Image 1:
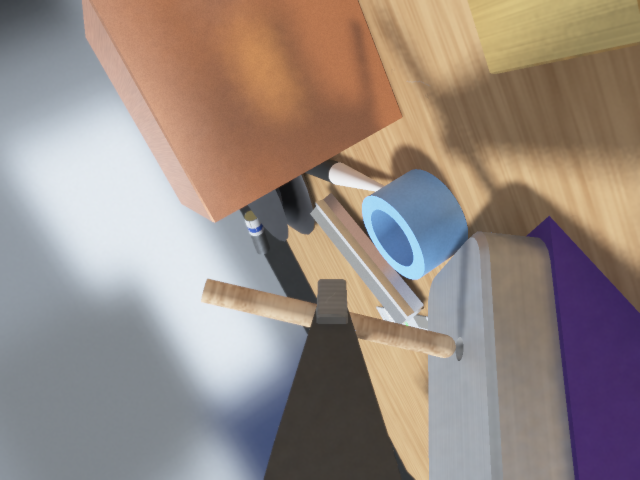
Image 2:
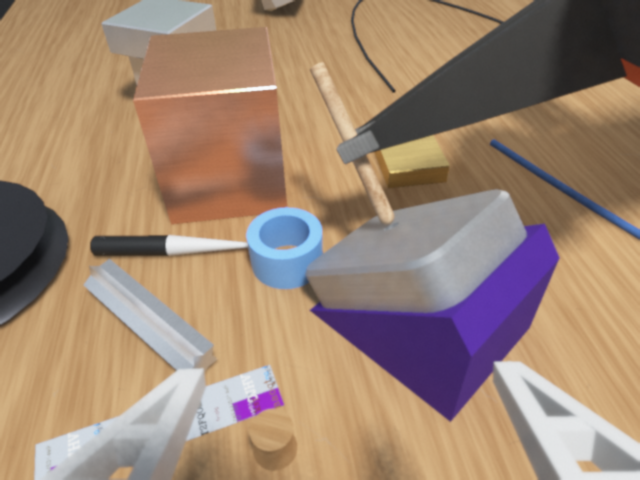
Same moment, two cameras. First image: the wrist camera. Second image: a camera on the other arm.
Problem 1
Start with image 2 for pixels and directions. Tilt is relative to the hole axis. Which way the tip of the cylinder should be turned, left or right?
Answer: It should be turned to the right.

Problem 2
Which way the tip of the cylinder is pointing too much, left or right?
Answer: It points too much to the left.

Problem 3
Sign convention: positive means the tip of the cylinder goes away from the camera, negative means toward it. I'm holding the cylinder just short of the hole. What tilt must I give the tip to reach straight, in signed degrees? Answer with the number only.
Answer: 9

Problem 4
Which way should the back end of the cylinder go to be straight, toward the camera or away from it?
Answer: Toward the camera, by 9°.

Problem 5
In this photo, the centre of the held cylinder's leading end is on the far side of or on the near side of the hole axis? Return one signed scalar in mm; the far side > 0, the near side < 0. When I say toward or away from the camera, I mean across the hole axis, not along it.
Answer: 0.0

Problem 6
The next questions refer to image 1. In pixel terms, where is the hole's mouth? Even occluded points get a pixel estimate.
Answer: [459, 349]

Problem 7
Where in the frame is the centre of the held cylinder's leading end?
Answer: [454, 348]

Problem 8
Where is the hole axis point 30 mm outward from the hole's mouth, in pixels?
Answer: [358, 339]

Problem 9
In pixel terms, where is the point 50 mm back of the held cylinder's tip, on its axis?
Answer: [289, 309]

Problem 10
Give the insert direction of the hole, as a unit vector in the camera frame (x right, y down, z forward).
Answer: [0.99, 0.10, 0.03]

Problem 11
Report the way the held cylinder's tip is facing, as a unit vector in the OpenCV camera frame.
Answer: [0.96, 0.24, 0.11]

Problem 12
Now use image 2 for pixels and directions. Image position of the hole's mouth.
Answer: [391, 226]

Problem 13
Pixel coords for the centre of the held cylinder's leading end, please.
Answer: [389, 223]

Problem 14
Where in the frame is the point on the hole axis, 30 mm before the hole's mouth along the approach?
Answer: [359, 165]

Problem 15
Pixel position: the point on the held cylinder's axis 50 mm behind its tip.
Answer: [340, 118]

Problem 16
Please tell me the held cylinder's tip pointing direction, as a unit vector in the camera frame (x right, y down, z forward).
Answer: [0.43, 0.90, 0.04]

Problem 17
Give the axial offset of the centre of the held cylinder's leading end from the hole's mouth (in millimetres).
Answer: 1.5 mm

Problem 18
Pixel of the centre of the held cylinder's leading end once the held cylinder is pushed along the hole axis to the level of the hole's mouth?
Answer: [391, 226]

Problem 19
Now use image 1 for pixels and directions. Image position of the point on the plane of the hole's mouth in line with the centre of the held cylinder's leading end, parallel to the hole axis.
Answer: [459, 348]

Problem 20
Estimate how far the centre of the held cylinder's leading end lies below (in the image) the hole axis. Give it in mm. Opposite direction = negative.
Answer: 0.0
